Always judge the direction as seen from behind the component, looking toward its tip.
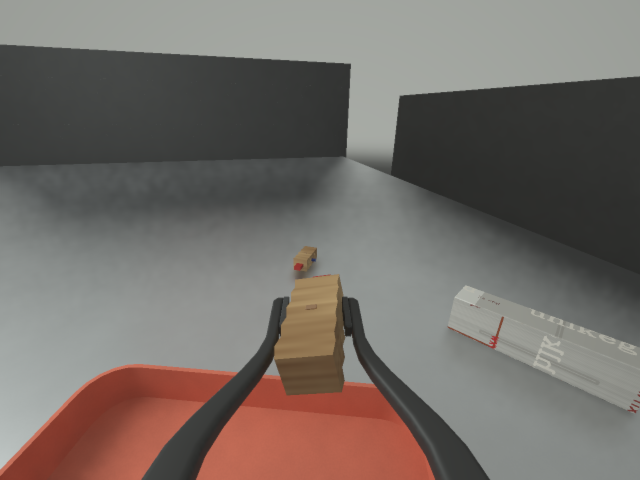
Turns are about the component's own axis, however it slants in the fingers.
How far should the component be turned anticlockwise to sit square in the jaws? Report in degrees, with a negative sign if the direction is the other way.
-12

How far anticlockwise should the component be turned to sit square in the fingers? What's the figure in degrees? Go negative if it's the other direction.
-12
